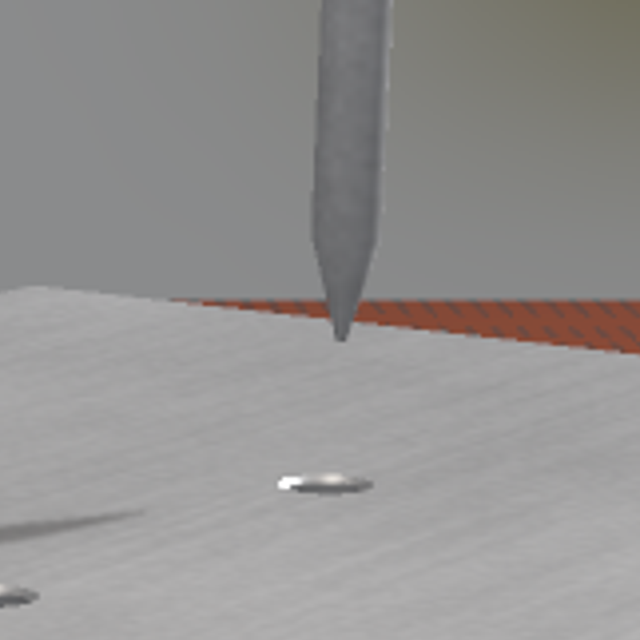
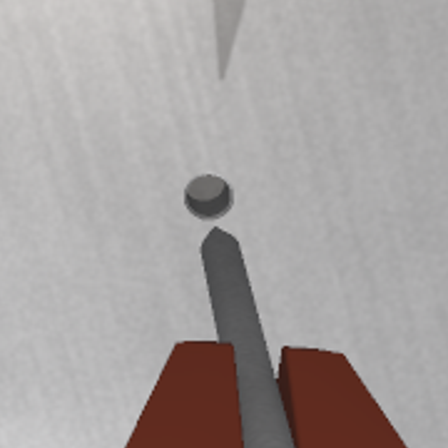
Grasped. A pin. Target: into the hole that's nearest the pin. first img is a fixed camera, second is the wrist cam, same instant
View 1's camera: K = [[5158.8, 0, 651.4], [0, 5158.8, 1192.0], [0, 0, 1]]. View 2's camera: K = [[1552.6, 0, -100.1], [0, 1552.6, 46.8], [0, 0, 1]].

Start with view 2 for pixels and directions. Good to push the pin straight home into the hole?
No. Shift the pin 1 mm to the near side. Then slide it straight in.
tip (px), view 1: (341, 340)
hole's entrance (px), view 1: (326, 484)
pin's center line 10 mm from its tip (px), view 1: (351, 130)
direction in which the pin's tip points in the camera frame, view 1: [-0.06, 0.95, 0.31]
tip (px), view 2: (215, 229)
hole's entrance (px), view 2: (209, 196)
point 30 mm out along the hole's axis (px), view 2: (248, 317)
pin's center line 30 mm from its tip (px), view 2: (251, 380)
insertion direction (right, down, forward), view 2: [0.10, -0.21, 0.97]
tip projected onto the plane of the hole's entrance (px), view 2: (207, 205)
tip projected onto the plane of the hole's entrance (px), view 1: (340, 482)
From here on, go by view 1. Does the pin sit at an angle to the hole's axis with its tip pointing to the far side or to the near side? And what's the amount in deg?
near side, 1°
